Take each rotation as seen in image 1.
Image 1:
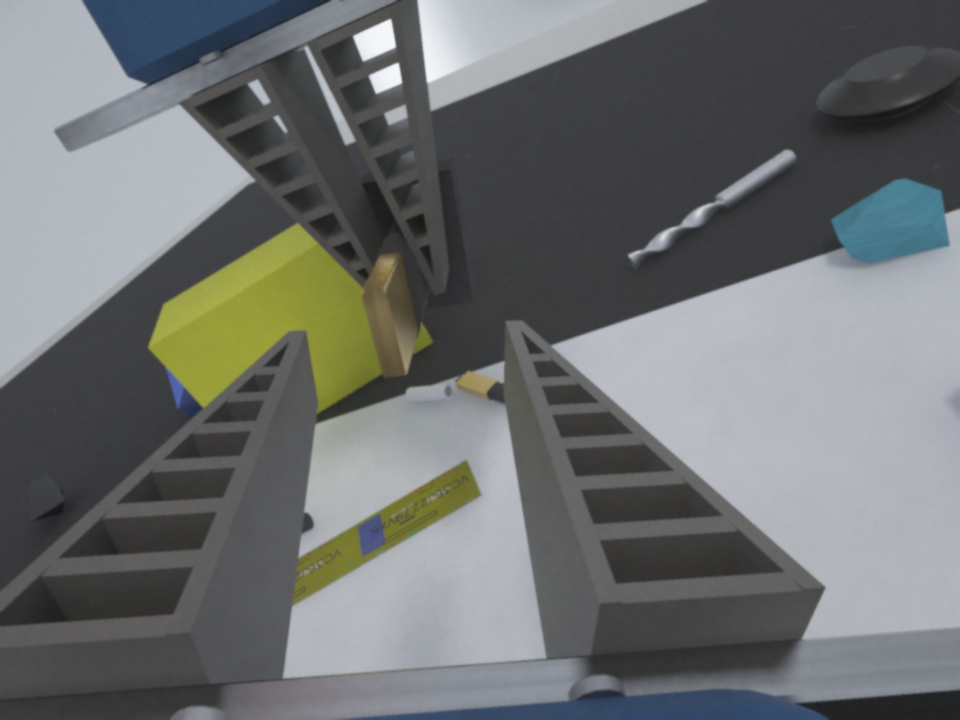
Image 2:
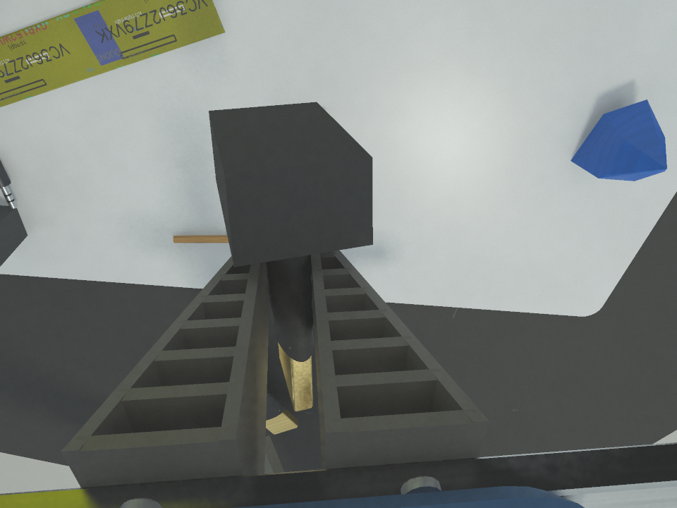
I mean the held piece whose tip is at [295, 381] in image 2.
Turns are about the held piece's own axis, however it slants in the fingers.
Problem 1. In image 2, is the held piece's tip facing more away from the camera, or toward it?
away
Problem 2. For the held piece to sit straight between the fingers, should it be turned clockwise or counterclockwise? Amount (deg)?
counterclockwise, 12°
